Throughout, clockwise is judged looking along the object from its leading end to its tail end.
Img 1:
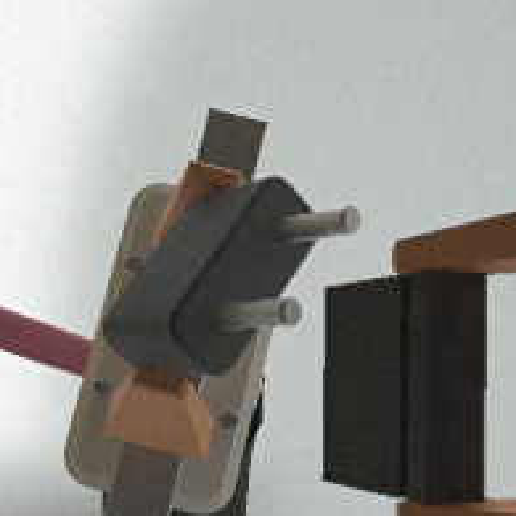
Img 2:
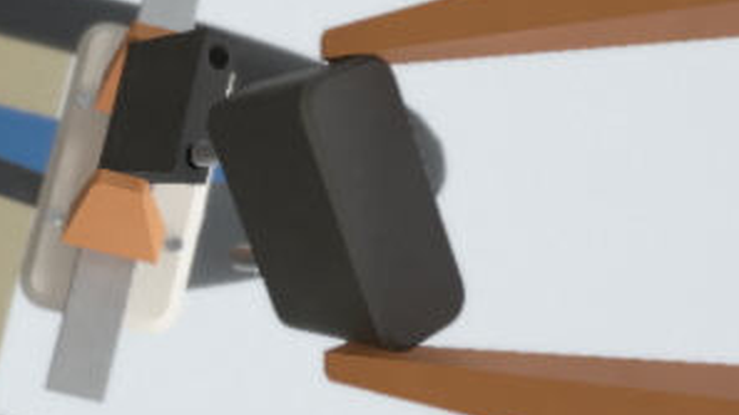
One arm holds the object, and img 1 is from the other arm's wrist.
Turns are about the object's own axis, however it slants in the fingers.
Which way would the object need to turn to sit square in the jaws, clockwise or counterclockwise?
counterclockwise
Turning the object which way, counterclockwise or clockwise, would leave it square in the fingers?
counterclockwise
